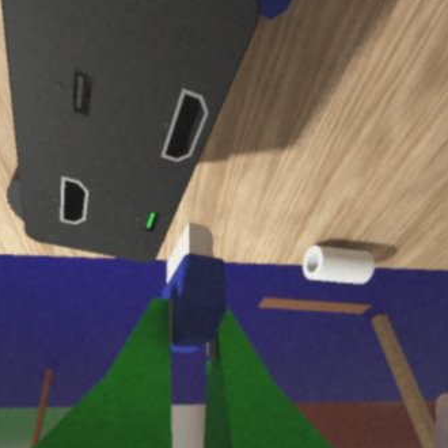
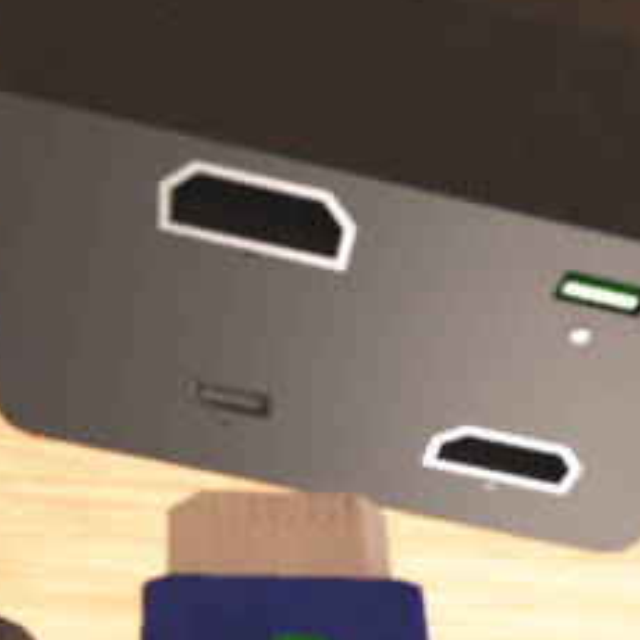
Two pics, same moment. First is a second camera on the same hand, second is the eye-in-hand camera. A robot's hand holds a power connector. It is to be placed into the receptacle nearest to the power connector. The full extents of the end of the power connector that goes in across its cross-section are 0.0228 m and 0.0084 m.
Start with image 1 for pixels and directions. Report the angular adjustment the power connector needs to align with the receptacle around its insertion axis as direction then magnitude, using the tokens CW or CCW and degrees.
CW 3
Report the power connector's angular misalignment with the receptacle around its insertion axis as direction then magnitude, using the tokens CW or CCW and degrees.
CCW 3
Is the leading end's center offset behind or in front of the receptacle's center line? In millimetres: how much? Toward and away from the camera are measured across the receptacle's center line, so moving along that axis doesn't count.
9.5 mm behind
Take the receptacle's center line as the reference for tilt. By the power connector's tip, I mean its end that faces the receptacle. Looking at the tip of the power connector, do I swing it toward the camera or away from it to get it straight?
Away
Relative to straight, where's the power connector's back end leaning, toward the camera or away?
It's leaning away from the camera.
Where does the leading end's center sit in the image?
[190, 245]
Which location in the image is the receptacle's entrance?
[185, 130]
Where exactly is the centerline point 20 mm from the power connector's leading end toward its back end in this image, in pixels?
[190, 306]
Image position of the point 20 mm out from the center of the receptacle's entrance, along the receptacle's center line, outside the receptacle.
[187, 164]
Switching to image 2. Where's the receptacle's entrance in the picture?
[257, 214]
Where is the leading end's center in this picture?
[277, 513]
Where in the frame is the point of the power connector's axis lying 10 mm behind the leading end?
[280, 597]
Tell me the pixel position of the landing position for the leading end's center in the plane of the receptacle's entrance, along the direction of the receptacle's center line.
[330, 209]
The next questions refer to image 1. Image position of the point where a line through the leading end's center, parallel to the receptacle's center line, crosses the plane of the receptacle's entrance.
[185, 154]
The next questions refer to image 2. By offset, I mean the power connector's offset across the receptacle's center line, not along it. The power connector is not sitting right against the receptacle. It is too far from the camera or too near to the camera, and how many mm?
Too near to the camera, by 3.3 mm.
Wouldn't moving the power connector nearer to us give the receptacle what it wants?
No
